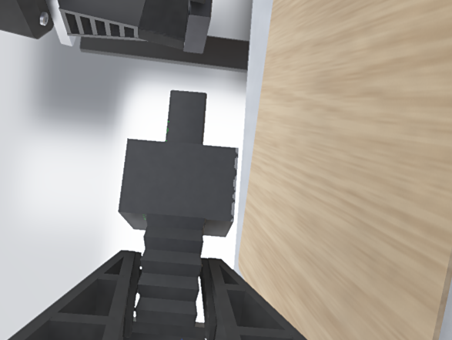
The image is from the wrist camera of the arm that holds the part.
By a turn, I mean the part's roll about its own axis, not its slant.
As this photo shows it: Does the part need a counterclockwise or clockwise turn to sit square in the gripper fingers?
clockwise

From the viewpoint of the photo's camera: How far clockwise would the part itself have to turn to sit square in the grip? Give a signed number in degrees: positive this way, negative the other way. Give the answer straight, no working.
+6

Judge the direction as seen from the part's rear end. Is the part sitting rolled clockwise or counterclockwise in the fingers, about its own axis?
counterclockwise

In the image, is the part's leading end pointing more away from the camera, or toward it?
away
